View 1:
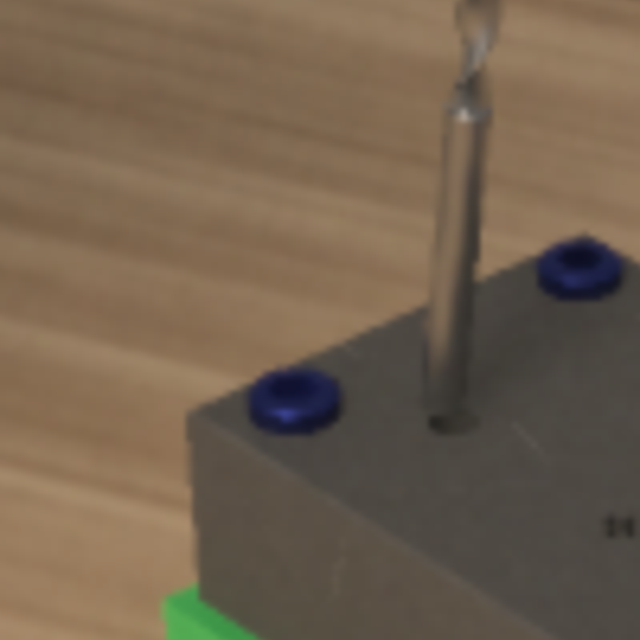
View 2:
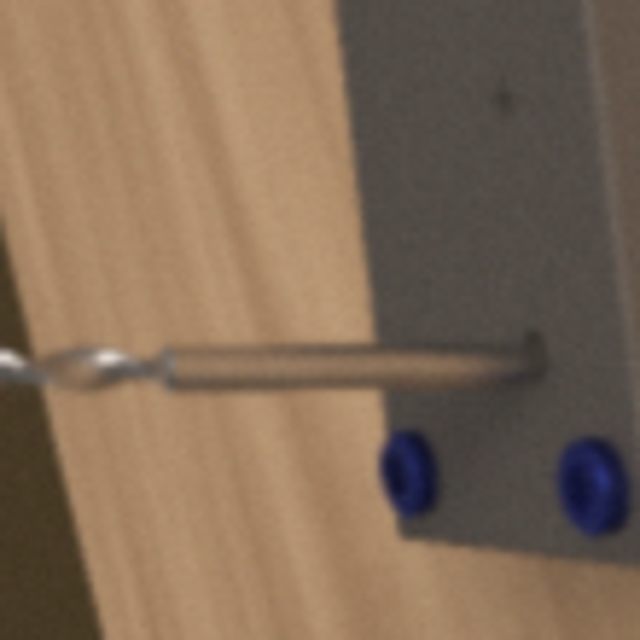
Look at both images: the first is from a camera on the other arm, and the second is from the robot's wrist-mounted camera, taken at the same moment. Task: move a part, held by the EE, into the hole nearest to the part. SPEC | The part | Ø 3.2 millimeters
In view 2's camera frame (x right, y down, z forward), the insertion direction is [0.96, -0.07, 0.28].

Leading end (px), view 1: (441, 406)
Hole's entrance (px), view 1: (453, 422)
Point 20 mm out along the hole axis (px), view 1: (446, 191)
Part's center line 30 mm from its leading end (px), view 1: (473, 63)
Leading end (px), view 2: (522, 365)
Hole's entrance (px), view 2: (535, 356)
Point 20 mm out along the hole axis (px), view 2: (276, 387)
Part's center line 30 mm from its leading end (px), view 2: (116, 369)
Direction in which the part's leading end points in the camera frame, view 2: [0.97, 0.02, 0.23]
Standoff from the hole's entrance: 1.4 mm
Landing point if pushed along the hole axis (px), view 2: (540, 363)
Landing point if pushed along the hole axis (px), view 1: (442, 423)
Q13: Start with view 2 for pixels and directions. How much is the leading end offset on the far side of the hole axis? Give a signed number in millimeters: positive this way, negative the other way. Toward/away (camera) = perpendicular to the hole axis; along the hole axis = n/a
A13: -0.6
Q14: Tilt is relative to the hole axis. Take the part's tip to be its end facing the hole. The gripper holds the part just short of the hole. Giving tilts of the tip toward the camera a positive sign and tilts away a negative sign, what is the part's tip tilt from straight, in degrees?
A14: +2.2°
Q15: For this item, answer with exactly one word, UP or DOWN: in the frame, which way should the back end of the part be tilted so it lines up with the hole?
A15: DOWN
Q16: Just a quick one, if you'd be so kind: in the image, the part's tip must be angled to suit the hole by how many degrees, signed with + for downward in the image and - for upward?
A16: -5.6°
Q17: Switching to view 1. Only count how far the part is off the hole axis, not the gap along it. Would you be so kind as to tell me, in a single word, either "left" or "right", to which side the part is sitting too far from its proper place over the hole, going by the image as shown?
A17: left
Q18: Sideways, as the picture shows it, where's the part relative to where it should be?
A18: Too far left
